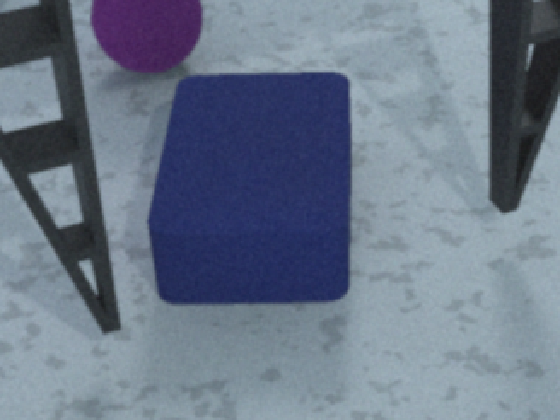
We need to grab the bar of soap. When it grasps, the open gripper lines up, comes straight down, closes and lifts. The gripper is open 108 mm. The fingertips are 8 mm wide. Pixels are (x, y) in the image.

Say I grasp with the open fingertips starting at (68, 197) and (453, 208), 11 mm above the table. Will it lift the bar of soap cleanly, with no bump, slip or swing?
Yes.
